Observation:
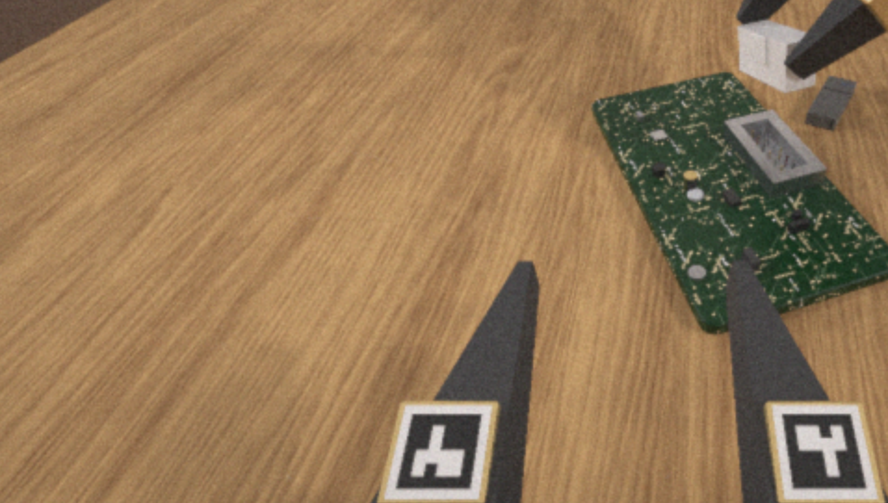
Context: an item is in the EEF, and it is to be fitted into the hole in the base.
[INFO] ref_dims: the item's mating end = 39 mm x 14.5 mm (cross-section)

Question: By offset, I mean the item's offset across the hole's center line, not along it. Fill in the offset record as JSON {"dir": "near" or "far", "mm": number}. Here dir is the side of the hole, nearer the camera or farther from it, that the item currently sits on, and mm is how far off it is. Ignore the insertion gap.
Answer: {"dir": "far", "mm": 6.5}
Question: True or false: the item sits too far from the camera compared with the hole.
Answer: True
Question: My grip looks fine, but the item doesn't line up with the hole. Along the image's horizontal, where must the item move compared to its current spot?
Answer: To the right of it.
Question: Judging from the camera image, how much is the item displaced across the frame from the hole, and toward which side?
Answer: 4.0 mm toward the left
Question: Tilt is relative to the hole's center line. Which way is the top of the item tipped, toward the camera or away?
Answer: away
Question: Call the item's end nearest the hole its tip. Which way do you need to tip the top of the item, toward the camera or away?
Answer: toward
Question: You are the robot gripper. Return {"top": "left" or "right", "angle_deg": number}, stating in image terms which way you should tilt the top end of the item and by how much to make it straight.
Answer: {"top": "right", "angle_deg": 7.8}
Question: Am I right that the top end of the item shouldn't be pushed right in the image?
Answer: No
